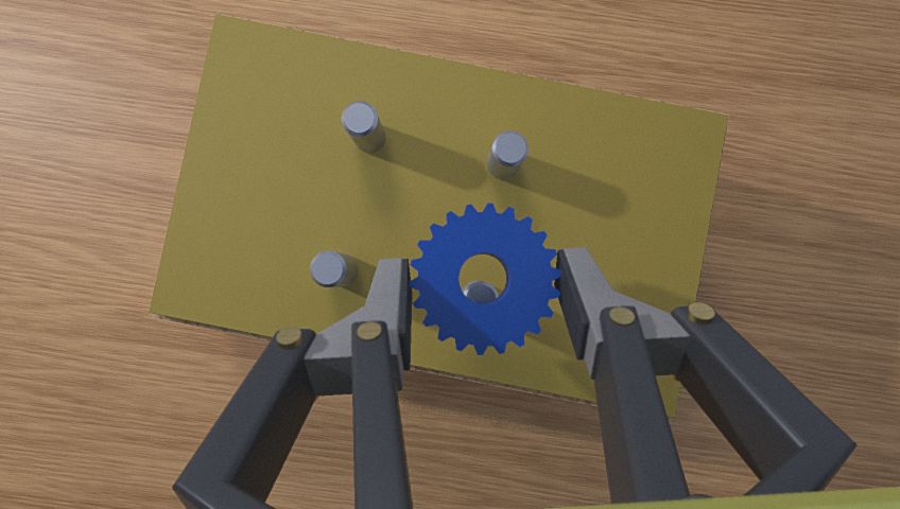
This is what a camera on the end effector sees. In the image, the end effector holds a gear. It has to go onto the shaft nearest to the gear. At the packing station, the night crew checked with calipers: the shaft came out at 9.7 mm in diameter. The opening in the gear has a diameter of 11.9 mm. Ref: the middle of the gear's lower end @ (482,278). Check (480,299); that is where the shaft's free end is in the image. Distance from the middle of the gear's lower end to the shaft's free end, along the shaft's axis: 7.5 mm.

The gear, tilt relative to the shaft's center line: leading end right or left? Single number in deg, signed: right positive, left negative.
0

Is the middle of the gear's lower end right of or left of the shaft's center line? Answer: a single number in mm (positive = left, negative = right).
0

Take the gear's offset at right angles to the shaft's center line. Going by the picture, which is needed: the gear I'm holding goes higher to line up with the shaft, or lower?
lower

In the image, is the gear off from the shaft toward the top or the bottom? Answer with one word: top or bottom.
top

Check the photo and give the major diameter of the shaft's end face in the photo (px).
30 px

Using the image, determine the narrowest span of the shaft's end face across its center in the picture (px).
30 px

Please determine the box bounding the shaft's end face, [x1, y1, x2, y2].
[465, 284, 496, 314]

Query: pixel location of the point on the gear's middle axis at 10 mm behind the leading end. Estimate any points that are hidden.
(485,278)

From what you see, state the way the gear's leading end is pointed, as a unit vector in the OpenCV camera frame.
[0.00, 0.04, 1.00]

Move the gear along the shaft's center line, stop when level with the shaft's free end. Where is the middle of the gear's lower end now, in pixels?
(480,278)

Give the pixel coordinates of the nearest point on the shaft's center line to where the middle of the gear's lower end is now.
(482,301)
